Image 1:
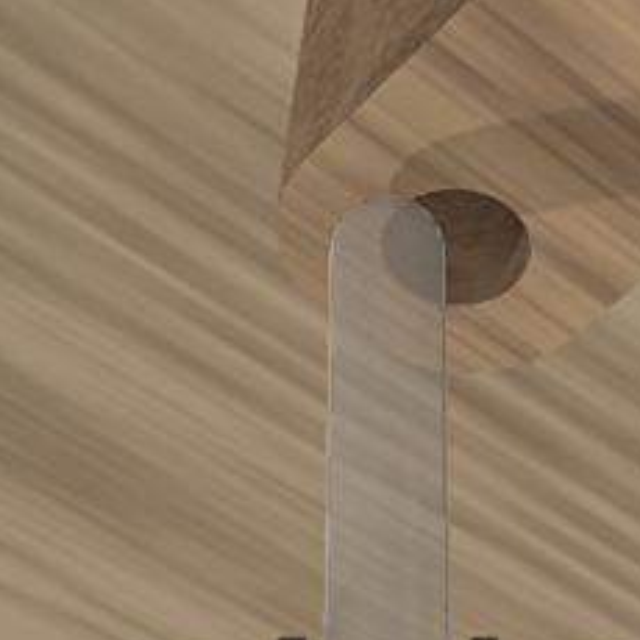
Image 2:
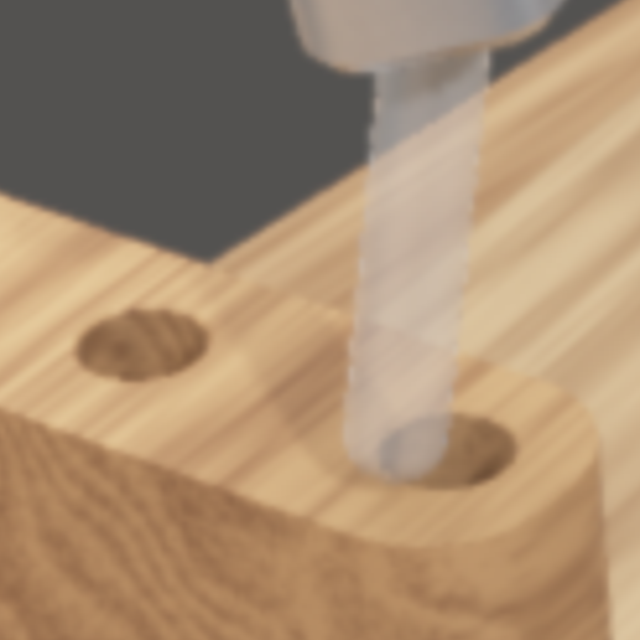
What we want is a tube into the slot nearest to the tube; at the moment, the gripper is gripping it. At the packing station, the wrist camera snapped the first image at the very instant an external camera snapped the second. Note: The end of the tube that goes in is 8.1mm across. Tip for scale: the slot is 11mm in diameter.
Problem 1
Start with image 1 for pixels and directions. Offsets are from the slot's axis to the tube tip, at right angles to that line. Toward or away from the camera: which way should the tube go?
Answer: Away from the camera
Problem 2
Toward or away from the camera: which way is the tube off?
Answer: Toward the camera
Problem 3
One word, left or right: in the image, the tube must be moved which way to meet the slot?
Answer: right
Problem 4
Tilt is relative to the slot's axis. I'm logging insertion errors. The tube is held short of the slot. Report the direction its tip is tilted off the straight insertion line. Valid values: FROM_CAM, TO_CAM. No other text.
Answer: TO_CAM
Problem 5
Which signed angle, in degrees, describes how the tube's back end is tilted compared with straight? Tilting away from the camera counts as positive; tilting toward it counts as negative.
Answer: +9°
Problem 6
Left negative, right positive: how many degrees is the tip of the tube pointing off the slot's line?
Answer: -4°
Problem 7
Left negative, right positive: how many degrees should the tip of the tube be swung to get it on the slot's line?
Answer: 4°
